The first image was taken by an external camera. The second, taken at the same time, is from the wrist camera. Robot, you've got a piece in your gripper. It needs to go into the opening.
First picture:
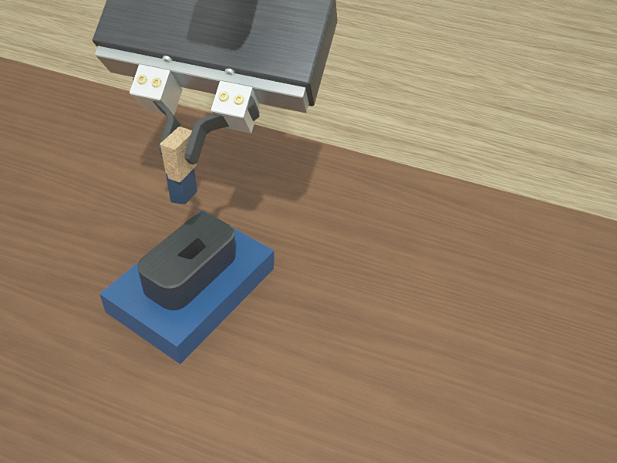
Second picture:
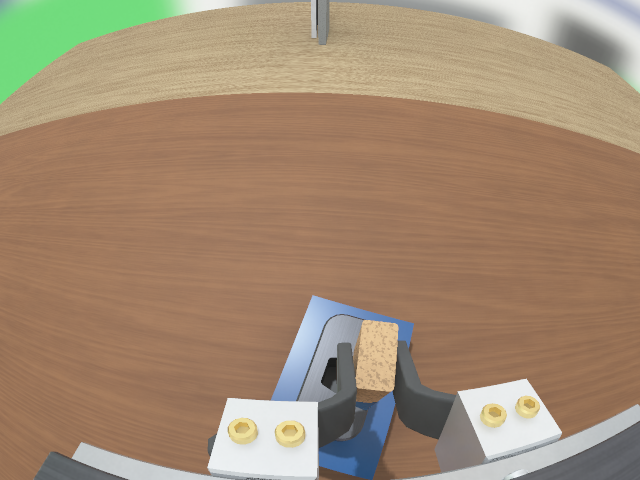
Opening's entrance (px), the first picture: [193, 249]
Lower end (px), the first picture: [185, 195]
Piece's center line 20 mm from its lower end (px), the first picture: [181, 167]
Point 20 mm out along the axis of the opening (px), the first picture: [190, 224]
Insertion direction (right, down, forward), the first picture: [-0.06, 0.70, 0.72]
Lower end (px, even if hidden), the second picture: [358, 386]
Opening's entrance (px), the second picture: [334, 372]
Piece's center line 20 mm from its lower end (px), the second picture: [366, 373]
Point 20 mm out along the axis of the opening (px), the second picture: [336, 361]
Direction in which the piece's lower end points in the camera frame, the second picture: [-0.01, 0.61, 0.79]
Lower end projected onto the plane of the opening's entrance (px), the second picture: [351, 398]
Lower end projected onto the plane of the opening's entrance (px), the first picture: [189, 232]
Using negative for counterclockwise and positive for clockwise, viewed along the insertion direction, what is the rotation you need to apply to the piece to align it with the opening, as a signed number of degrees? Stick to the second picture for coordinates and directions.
+9°
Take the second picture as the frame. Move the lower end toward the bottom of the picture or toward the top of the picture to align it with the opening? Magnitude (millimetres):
12 mm up
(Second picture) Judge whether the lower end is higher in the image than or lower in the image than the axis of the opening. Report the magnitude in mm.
12 mm lower
